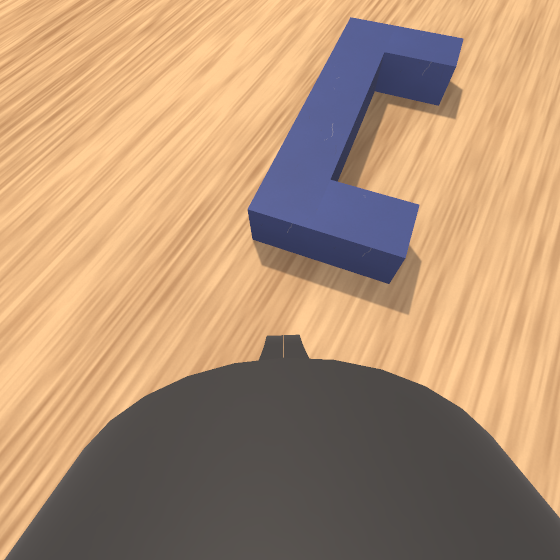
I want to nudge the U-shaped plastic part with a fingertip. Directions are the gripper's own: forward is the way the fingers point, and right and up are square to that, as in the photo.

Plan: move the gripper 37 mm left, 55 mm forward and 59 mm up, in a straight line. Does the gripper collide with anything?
No.
